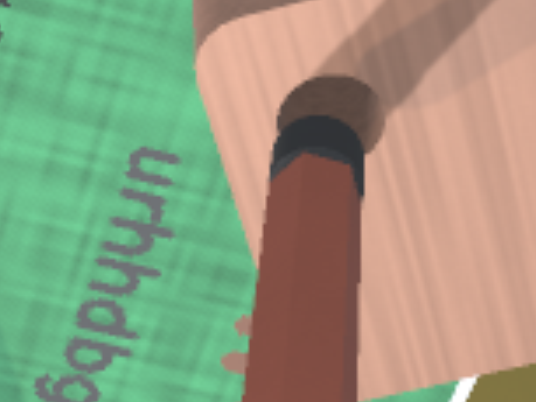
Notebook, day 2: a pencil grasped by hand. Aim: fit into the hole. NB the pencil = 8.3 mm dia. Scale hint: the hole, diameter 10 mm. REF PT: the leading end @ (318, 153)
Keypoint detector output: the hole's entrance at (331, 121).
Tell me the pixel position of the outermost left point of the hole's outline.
(277, 128)
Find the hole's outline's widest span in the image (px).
109
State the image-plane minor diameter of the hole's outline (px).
92
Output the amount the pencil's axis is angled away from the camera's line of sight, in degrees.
23
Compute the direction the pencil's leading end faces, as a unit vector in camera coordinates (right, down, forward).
[0.10, -0.42, 0.90]
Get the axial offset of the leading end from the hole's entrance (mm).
6
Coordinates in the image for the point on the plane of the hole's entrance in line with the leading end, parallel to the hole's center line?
(314, 120)
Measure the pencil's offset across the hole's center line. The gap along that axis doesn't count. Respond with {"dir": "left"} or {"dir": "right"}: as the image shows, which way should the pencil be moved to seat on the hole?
{"dir": "right"}
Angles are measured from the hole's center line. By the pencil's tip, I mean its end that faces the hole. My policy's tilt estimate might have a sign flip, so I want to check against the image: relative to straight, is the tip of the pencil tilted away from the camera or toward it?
The tip is tilted away from the camera.
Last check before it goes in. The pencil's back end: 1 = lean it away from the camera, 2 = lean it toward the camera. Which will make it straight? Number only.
1
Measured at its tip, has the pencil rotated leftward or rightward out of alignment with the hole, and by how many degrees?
Rightward, 4°
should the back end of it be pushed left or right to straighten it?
right
